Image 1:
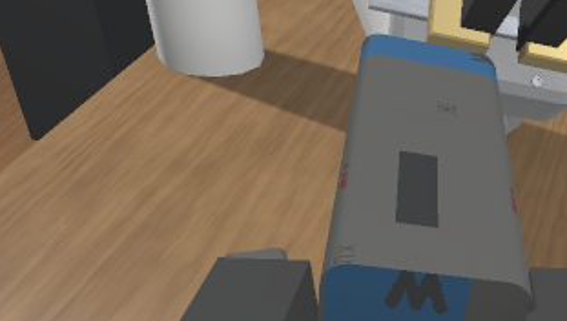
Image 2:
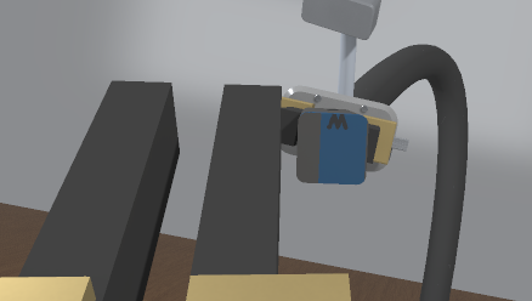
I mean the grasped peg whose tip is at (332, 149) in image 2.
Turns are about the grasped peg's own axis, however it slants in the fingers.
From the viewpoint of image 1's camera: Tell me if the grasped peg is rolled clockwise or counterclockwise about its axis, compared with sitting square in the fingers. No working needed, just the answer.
clockwise
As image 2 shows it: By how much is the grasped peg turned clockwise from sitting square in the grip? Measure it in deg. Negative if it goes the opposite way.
-9.6
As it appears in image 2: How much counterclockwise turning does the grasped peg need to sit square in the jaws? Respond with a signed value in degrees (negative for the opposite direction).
-9.6
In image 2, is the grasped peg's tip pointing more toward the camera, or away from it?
toward
